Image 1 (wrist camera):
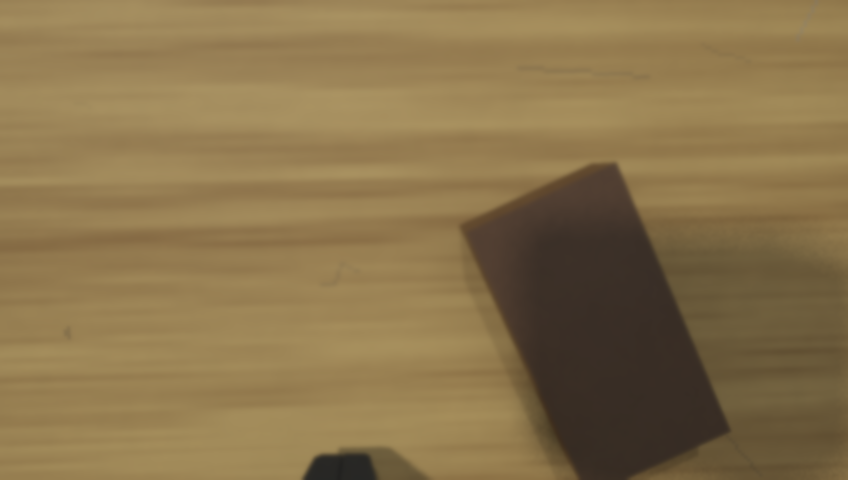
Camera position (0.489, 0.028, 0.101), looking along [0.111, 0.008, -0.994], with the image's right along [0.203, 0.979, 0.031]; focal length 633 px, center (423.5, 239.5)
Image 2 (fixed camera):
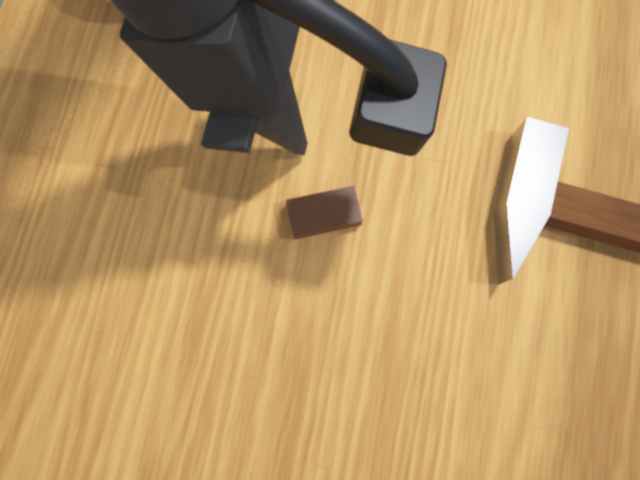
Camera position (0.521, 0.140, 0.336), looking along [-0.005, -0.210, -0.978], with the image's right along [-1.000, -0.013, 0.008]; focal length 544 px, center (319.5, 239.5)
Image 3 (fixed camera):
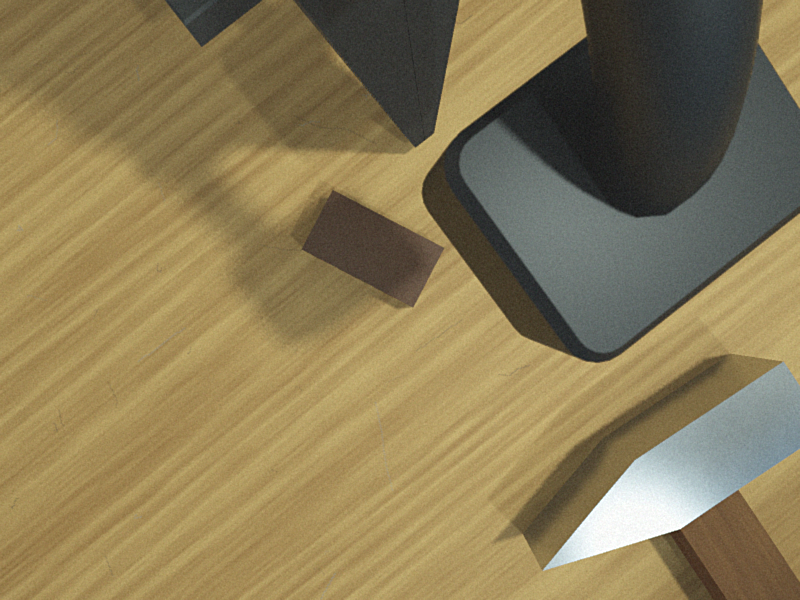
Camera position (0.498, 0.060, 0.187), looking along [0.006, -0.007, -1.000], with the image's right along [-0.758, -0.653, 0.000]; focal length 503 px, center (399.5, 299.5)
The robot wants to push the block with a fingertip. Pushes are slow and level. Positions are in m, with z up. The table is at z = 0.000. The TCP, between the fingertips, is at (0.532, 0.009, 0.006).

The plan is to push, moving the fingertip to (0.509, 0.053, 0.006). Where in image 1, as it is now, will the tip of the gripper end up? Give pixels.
(587, 269)

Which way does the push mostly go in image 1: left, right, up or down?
right

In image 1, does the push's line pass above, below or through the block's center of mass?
Above it

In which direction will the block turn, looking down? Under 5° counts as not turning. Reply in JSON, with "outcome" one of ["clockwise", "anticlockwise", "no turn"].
{"outcome": "clockwise"}
